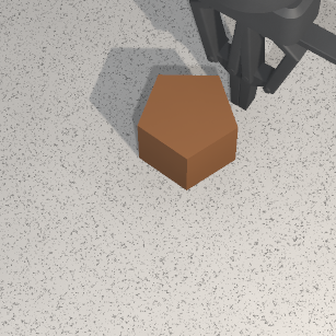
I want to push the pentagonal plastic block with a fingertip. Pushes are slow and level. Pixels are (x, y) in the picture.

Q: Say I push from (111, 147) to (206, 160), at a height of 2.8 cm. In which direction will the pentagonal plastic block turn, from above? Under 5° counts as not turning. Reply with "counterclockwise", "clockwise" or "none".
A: counterclockwise
